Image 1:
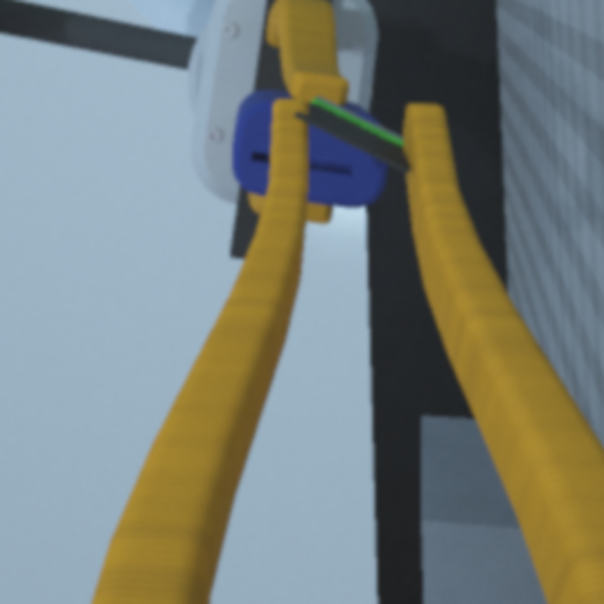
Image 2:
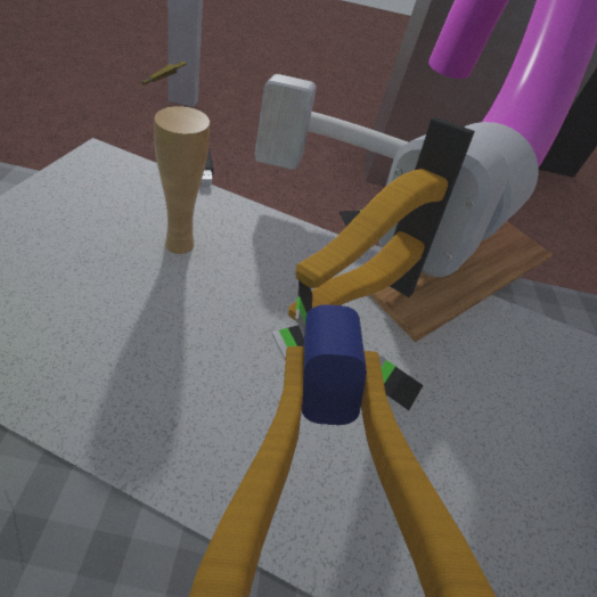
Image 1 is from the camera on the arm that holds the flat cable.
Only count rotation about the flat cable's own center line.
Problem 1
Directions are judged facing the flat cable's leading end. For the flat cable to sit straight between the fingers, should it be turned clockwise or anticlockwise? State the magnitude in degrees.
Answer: 23° clockwise
